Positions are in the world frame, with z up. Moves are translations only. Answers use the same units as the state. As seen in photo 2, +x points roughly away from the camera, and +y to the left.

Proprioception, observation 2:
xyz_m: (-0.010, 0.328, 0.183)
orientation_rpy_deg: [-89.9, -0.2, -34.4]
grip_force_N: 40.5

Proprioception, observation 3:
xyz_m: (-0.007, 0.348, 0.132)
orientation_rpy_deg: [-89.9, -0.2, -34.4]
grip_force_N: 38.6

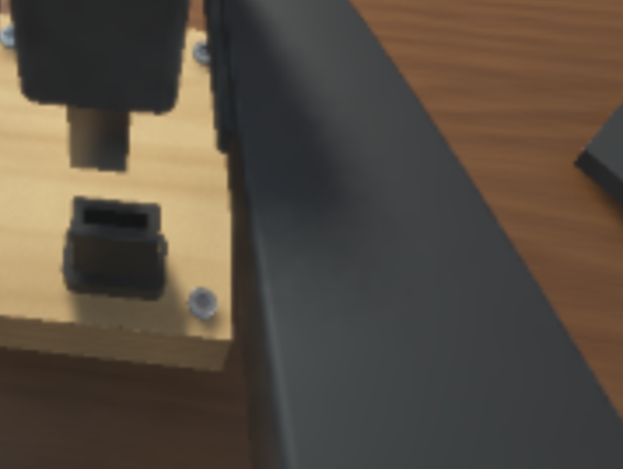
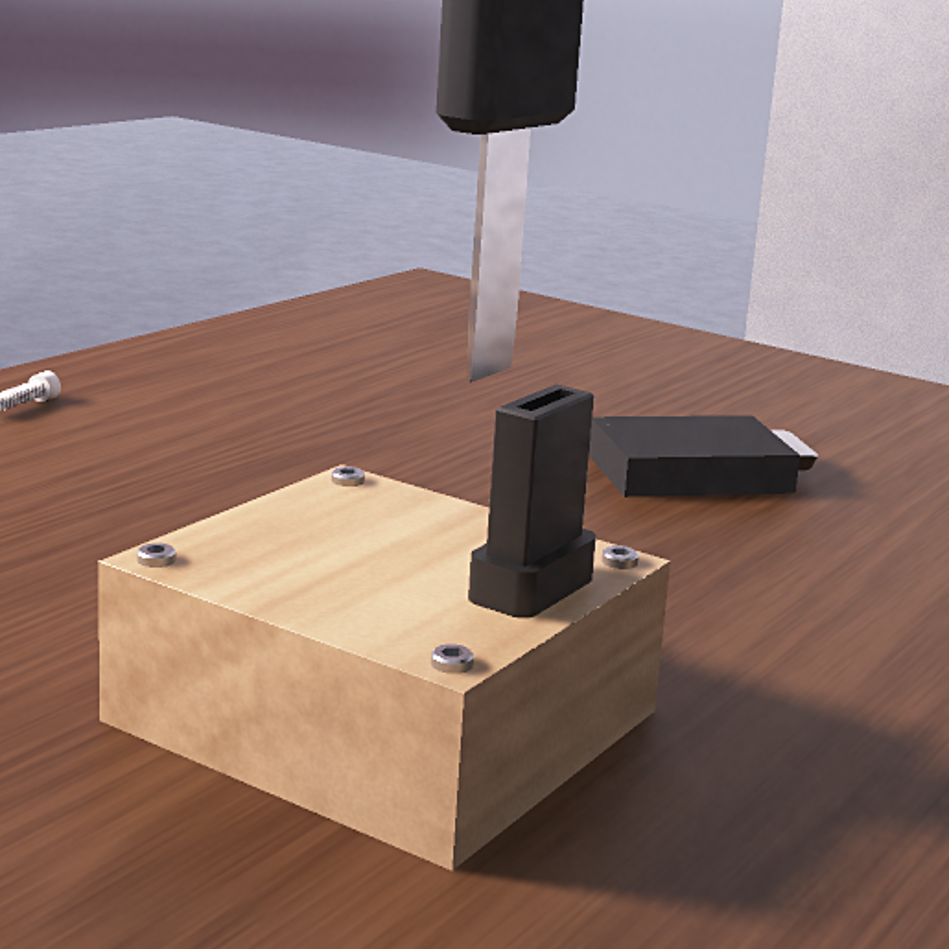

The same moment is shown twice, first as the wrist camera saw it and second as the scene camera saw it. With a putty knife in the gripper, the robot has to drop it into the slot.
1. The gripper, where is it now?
(-0.007, 0.348, 0.132)
